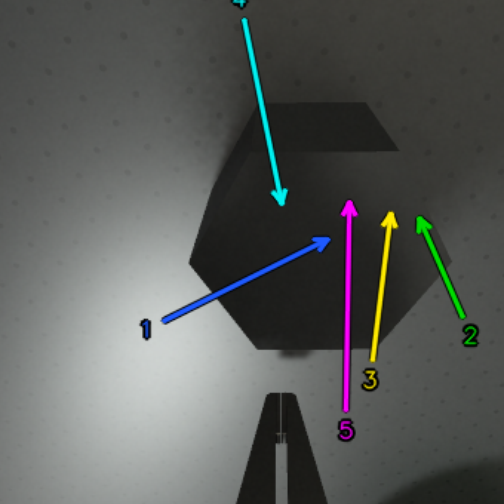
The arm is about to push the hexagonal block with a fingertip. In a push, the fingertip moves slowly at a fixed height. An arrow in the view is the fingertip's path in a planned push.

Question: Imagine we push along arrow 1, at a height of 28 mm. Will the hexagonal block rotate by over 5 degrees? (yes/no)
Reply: no
